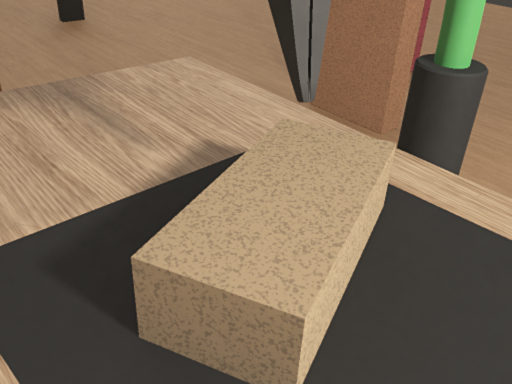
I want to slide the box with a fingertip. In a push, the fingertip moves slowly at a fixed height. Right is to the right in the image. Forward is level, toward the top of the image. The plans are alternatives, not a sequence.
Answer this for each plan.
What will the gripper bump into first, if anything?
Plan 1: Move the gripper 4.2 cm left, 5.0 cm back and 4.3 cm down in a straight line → The box
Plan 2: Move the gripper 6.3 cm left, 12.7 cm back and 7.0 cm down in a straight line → The box
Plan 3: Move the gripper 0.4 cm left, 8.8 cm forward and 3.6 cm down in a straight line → Nothing
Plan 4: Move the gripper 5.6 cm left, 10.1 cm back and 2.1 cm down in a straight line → Nothing
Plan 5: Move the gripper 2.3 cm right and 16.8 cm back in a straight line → Nothing
